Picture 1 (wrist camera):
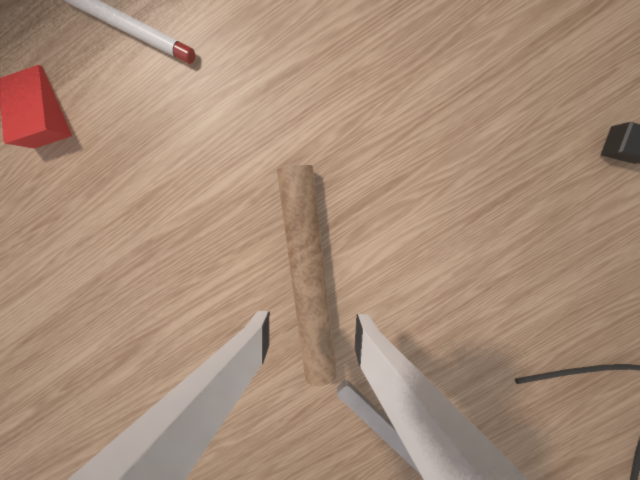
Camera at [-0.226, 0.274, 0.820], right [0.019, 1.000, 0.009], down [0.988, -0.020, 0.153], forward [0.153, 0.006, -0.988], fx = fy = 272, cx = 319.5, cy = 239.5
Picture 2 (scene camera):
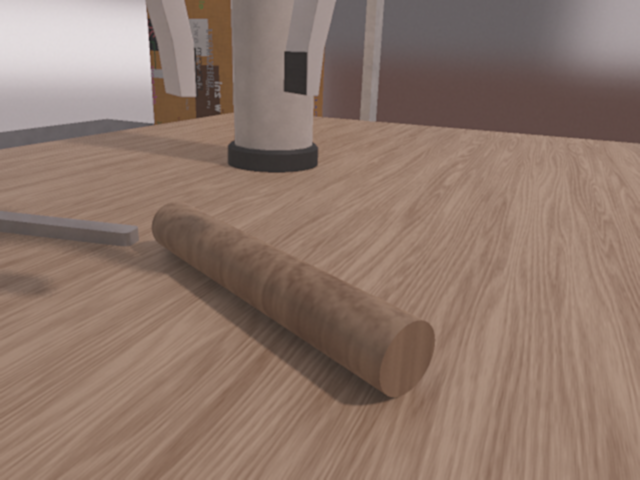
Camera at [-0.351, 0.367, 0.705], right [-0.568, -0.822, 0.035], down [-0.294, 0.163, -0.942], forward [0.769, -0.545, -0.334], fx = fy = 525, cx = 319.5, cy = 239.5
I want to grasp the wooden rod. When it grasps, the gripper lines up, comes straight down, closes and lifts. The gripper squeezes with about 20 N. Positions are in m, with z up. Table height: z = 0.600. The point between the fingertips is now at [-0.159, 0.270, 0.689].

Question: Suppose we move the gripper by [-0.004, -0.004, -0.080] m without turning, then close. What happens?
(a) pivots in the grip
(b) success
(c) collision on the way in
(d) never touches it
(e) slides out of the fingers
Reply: b

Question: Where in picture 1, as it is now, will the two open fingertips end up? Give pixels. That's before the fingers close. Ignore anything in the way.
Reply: [282, 276] and [337, 278]

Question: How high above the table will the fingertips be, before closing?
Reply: 0.010 m

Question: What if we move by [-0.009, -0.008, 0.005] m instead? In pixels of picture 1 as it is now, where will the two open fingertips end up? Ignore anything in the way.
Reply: [250, 316] and [340, 318]

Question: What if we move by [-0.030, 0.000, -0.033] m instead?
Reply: [276, 257] and [348, 260]
